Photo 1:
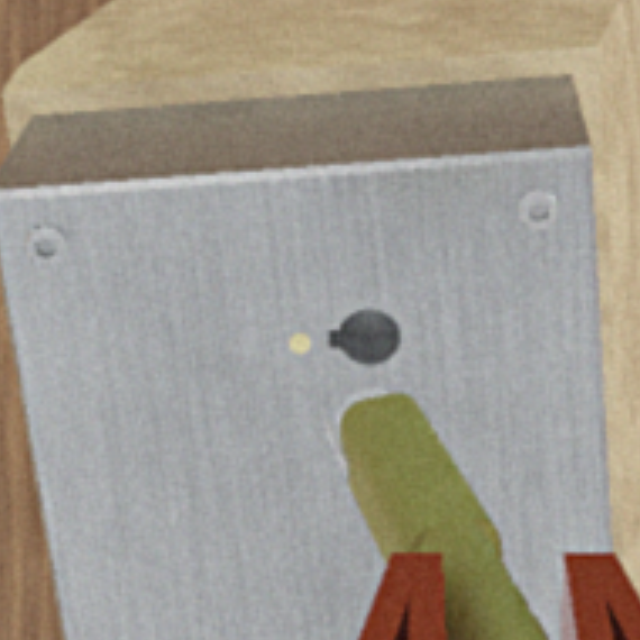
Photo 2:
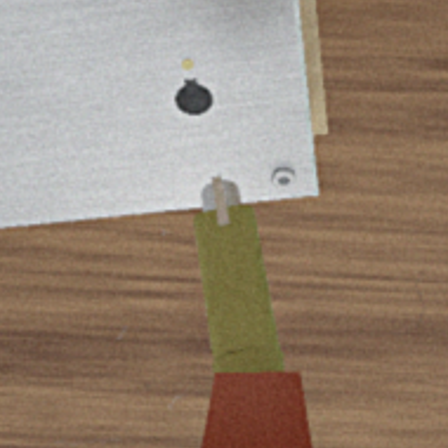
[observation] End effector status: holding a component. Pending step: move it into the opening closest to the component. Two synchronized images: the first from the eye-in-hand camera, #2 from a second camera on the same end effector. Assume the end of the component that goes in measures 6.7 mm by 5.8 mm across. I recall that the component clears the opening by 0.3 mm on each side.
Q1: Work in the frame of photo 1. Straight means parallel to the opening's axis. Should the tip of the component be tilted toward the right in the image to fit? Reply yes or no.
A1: yes

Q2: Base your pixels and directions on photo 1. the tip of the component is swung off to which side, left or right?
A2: left

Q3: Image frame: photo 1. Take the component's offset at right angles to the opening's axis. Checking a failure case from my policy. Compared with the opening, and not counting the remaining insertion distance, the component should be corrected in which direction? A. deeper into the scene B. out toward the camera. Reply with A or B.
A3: A

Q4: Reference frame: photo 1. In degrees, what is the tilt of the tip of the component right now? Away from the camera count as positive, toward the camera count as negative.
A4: +8°
